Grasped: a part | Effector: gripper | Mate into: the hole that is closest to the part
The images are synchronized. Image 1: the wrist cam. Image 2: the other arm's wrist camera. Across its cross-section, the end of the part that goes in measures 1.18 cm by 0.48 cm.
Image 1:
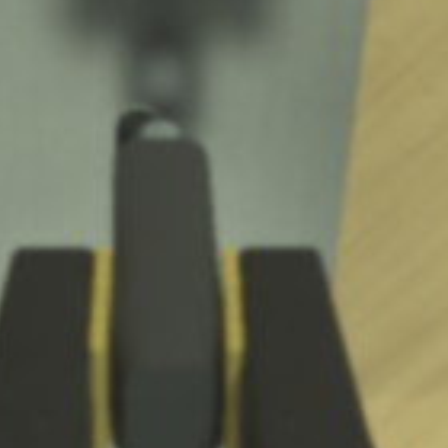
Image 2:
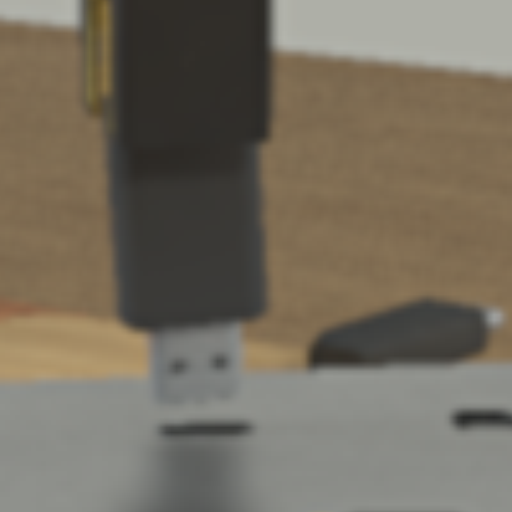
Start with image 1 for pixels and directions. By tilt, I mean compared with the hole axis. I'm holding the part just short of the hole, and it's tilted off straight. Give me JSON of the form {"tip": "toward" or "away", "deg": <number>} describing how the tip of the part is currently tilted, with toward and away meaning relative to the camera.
{"tip": "away", "deg": 3}
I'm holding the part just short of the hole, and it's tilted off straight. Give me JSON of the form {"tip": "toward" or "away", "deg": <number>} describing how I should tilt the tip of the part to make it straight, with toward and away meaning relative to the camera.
{"tip": "toward", "deg": 3}
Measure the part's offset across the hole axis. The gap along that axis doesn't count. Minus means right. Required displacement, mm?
2.8 mm
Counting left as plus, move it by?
2.8 mm
